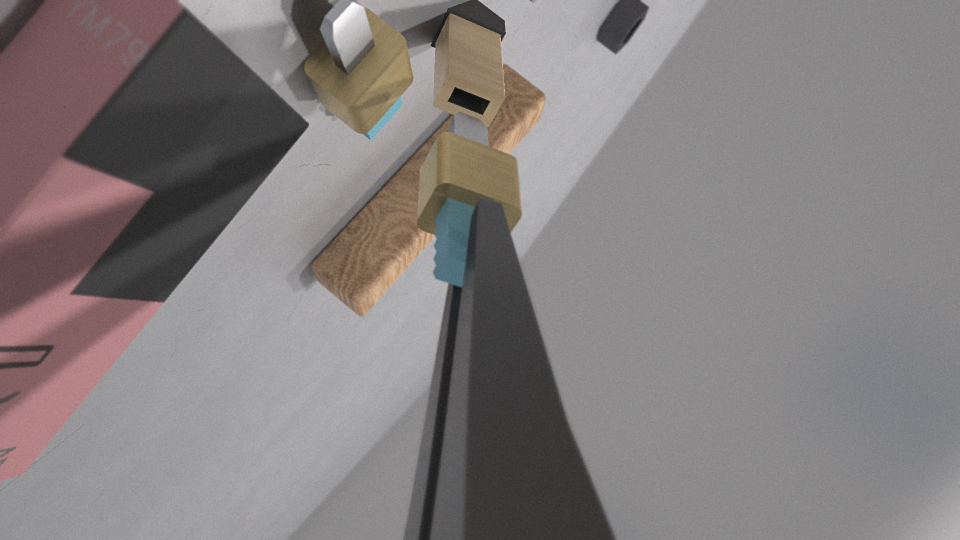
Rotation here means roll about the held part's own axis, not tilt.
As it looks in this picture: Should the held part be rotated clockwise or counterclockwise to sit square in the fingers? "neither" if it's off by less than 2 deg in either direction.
counterclockwise
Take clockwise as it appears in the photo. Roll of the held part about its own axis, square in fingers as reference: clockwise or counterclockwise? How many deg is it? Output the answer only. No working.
clockwise, 8 deg
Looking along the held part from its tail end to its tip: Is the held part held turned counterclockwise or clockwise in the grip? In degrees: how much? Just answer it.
clockwise, 8 deg
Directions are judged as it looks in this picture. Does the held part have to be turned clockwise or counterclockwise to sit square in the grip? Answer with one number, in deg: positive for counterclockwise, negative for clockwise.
8
